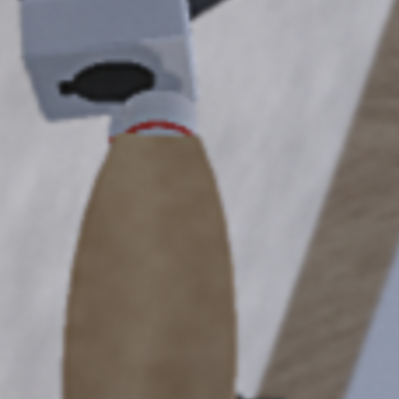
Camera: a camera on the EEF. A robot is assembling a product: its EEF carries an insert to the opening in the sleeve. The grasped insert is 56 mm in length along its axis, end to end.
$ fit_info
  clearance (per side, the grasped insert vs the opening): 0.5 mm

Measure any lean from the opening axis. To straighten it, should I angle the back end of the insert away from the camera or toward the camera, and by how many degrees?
Away from the camera, 5.1 degrees
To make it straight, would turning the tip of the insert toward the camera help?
Yes
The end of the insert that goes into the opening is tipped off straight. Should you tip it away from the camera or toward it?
toward
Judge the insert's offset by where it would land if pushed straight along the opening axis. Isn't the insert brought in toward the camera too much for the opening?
No
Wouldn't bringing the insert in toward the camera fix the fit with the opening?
Yes
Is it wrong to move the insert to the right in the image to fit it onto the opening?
Yes
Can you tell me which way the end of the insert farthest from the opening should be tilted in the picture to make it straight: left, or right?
Right
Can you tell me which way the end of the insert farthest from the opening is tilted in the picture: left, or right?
Left
